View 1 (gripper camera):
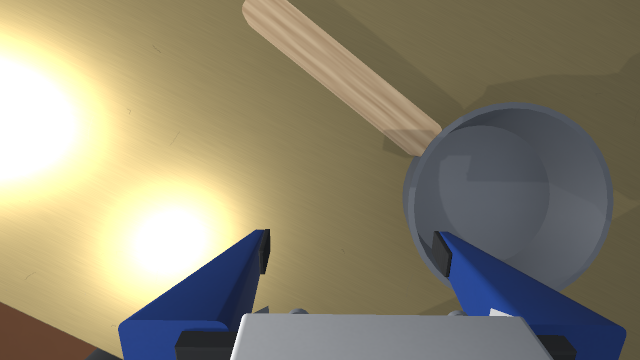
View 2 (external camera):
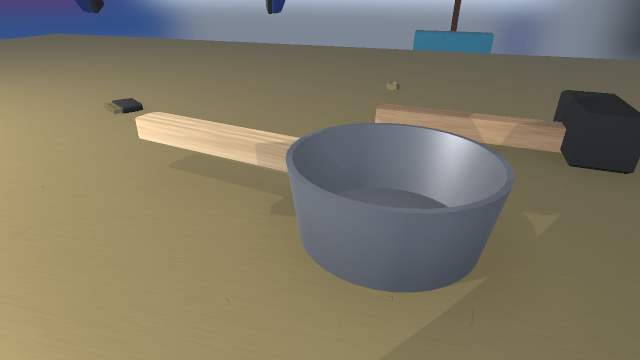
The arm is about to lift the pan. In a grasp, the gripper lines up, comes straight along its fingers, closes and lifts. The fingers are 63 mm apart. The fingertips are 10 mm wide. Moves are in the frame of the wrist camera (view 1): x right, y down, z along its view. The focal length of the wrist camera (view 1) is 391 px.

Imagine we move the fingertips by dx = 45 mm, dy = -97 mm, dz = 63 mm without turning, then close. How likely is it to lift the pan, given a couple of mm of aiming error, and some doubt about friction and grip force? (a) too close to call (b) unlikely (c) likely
b

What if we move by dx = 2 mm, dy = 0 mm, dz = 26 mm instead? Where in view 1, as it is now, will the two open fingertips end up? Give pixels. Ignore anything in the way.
(281, 230) and (419, 232)

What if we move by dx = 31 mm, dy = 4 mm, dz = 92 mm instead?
(339, 223) and (440, 224)

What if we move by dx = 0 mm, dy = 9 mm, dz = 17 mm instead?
(275, 254) and (421, 256)

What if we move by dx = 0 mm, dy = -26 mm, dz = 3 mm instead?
(271, 172) and (429, 174)
